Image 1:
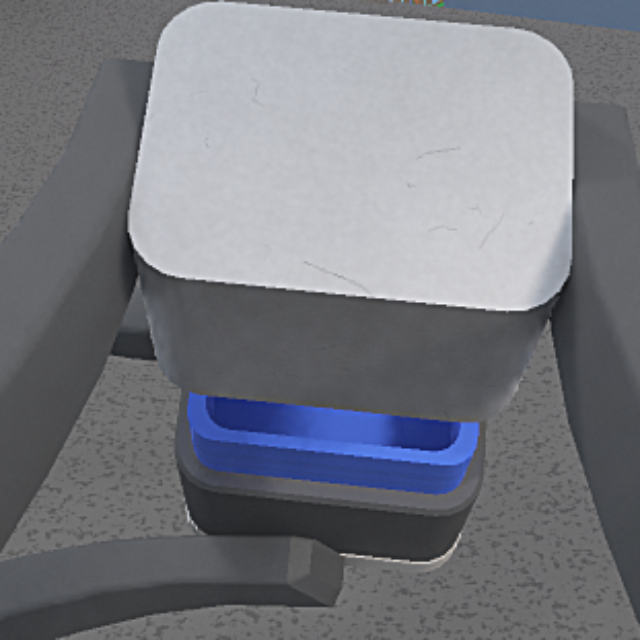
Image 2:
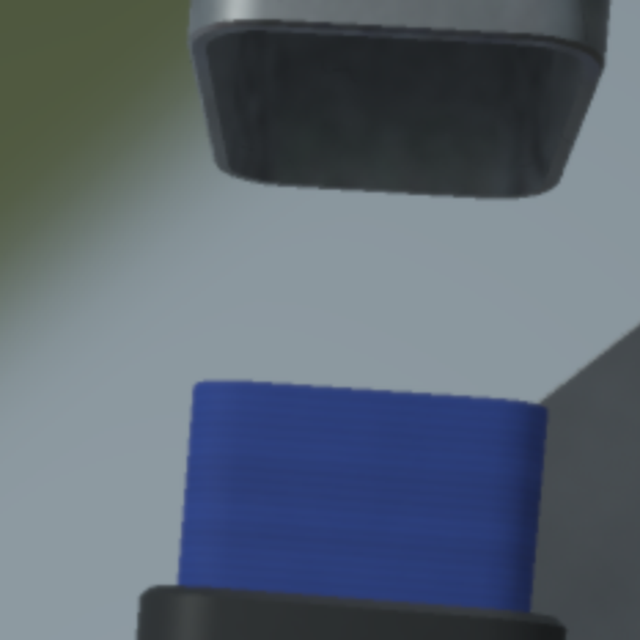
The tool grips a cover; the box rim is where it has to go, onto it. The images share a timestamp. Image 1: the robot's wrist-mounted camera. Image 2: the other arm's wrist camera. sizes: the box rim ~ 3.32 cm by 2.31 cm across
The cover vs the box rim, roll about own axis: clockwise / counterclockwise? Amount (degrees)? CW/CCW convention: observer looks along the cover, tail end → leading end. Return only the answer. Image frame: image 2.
0°
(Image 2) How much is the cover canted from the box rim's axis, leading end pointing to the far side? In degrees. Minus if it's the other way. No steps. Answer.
0
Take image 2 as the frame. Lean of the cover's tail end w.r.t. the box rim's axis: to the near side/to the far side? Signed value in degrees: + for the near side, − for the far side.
0
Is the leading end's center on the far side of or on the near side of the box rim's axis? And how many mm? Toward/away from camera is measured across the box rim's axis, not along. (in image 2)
Near side, 0.3 mm
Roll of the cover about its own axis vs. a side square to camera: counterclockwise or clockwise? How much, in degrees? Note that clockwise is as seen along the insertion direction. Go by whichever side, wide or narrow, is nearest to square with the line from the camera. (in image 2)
0°
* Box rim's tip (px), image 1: (338, 354)
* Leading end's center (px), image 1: (342, 283)
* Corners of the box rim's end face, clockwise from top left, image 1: (209, 248), (484, 276), (476, 468), (183, 436)
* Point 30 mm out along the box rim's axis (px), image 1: (348, 255)
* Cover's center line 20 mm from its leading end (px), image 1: (350, 203)
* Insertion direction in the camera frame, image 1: [0.00, 0.50, 0.86]
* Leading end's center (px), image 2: (389, 123)
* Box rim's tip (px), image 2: (366, 429)
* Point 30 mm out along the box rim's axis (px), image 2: (402, 6)
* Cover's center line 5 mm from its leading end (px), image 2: (395, 52)
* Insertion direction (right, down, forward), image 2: [-0.08, 1.00, 0.03]
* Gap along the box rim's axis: 21.7 mm
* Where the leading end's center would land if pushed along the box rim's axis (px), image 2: (363, 428)
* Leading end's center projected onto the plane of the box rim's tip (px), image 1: (335, 351)
